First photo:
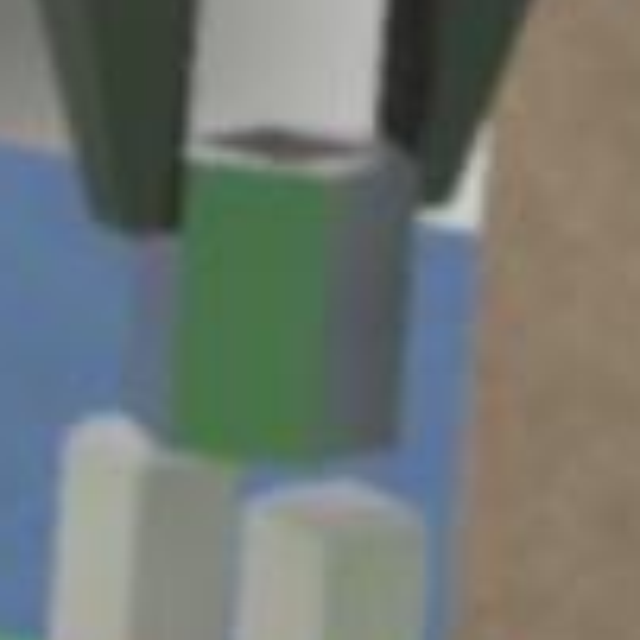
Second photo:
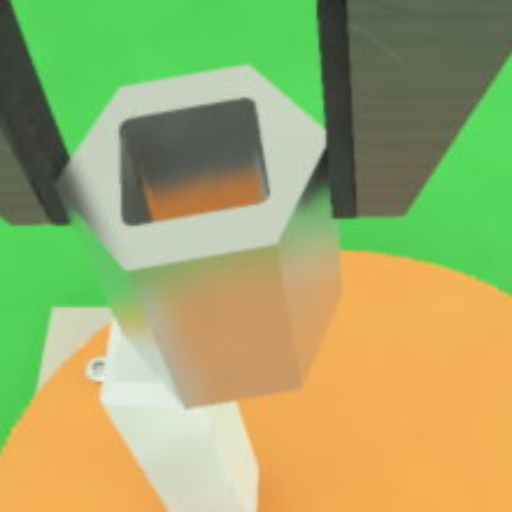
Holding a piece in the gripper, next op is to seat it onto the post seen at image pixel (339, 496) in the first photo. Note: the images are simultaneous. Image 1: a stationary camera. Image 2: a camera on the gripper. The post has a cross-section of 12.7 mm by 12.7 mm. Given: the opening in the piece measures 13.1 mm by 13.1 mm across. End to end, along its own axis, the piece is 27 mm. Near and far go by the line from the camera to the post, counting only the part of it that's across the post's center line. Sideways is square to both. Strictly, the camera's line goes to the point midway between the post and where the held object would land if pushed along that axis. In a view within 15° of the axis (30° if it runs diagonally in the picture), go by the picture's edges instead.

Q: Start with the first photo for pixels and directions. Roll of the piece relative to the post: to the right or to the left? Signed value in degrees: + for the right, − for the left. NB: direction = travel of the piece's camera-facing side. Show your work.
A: Across its bottom, its midline runs from (166, 408) to (352, 461)
Matched to the post, that would run from (183, 405) to (336, 464)
So it's rolled about 11° to the right
So: 11

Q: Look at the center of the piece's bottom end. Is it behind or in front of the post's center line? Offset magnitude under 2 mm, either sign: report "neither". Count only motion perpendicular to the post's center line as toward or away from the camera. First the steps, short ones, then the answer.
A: The first photo: bottom at (258, 434), post at (339, 496)
The second photo: bottom at (231, 314), post at (151, 350)
Let g be the gap along the axis, d the offset away from the first photo's camera, and s the offset to the right in the first photo
s ≈ -7.9 mm
In the first photo it looks 4.9 mm out along the axis: 0.97 g + 0.25 d = 4.9
In the second photo it looks 10.0 mm across the axis (right is positive): -0.93 d - 0.38 s = 10.0
Solving: g = 7.0 mm, d = -7.5 mm
So: in front

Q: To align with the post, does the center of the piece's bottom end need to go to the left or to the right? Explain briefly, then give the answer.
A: Bottom at (258, 434), post at (339, 496)
Gap along the axis ≈ 7.0 mm
Pushed straight on, it lands at (252, 509)
Its miss has a component of 86.0 px to the left
Scale that way ≈ 10.95 px/mm
Offset = 86.0 / 10.95 = 7.9 mm
So: right

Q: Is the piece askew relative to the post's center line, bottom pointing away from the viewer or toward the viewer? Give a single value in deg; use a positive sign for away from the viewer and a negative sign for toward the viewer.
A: 0

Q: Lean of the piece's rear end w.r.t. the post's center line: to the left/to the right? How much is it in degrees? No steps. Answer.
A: 0 degrees

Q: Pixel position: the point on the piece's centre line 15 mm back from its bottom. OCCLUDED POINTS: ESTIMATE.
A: (271, 271)

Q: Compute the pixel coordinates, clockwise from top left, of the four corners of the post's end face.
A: (260, 487), (347, 476), (419, 504), (332, 516)

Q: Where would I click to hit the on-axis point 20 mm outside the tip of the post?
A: (357, 283)

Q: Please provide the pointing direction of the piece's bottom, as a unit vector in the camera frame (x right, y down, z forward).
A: [-0.08, 0.99, 0.10]

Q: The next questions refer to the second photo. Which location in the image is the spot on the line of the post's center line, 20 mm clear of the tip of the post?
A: (110, 254)

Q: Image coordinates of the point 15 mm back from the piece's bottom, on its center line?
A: (210, 235)

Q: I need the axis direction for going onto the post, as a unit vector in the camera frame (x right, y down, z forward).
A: [-0.01, 0.51, 0.86]

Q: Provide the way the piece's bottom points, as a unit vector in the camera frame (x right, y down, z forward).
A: [-0.01, 0.51, 0.86]

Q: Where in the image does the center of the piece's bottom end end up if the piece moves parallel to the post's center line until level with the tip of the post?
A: (240, 344)

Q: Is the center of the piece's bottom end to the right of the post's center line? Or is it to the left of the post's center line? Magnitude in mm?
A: 10.3 mm right

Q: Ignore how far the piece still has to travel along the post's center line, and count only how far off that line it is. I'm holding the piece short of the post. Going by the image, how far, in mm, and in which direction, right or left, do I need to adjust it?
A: 10.3 mm, left
